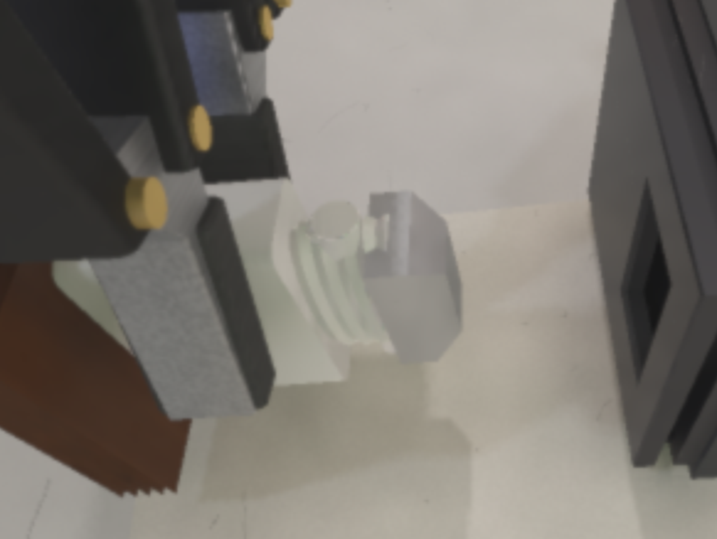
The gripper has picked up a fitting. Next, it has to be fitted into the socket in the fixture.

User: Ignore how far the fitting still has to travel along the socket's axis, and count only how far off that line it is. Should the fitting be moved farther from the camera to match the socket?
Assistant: Yes
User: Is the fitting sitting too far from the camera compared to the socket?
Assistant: No
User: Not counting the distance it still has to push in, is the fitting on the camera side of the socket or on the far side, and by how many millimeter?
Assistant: On the camera side, 3 mm.
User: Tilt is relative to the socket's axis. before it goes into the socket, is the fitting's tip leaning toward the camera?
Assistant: yes
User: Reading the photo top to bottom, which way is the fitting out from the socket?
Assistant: Toward the top
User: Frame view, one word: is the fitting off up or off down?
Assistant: up
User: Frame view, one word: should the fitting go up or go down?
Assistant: down
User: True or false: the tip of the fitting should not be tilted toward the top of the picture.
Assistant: True
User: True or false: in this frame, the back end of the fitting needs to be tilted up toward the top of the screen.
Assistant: True
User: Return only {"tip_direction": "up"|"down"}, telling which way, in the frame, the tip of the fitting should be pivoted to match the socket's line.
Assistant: {"tip_direction": "down"}
